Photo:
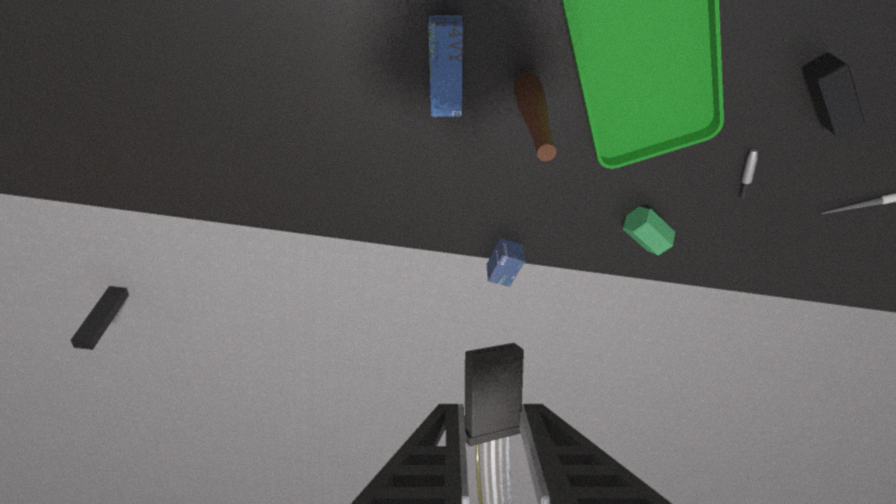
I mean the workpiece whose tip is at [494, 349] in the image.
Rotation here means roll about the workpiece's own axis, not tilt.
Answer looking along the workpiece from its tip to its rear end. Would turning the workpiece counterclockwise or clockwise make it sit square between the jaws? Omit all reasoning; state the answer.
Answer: clockwise
